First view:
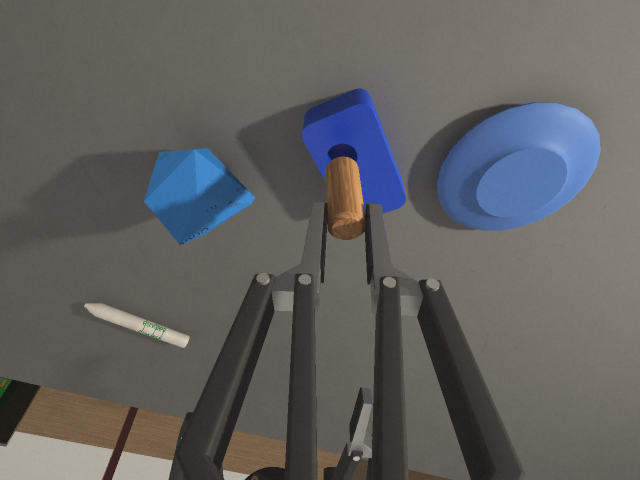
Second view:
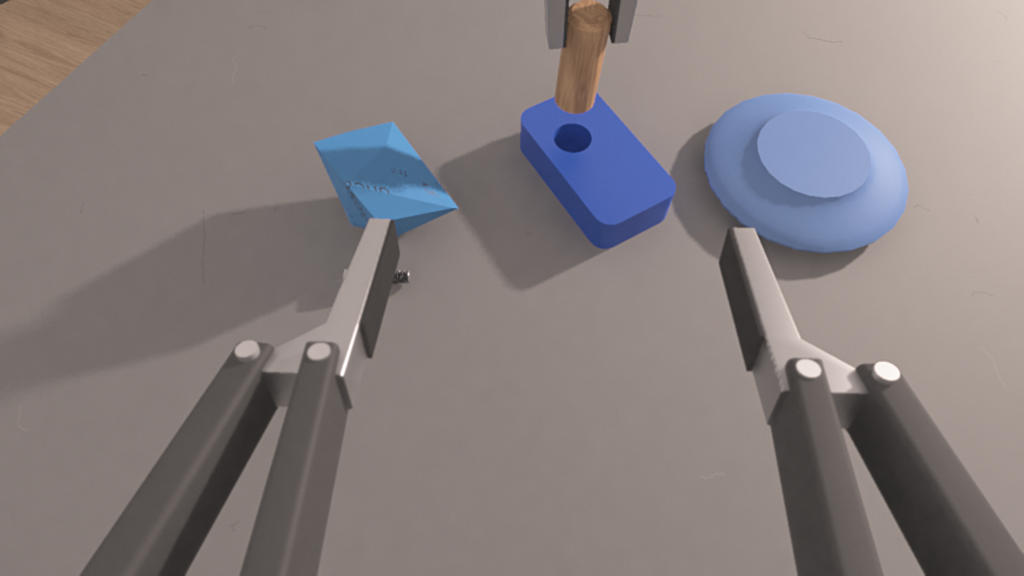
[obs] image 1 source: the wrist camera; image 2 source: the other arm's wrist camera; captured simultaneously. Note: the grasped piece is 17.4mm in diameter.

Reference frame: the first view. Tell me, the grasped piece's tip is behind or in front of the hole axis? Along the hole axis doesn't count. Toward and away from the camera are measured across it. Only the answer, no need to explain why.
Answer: in front

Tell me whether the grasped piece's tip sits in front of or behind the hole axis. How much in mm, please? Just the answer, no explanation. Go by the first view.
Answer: 4.4 mm in front

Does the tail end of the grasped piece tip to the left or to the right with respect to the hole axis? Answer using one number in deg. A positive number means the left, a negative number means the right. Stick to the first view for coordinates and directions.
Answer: -2.1
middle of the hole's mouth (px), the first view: [342, 157]
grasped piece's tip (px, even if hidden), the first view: [341, 168]
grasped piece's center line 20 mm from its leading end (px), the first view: [343, 191]
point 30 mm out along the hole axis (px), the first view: [342, 188]
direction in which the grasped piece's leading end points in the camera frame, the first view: [-0.01, -0.71, 0.71]
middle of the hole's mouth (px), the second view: [572, 137]
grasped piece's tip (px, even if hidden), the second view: [573, 102]
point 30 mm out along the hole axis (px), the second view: [578, 89]
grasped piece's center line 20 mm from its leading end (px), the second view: [580, 67]
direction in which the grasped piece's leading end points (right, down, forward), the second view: [-0.04, 0.47, 0.88]
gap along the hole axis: 18.2 mm
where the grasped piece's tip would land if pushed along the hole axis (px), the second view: [570, 130]
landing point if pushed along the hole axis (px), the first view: [341, 150]

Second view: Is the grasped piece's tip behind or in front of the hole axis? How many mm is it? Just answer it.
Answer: 4.2 mm behind

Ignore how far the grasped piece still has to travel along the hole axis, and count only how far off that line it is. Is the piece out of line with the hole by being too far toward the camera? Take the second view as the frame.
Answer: No

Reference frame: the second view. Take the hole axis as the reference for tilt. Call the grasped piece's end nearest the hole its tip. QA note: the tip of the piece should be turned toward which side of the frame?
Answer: Right

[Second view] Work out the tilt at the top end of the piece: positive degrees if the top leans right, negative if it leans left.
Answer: +2.3°
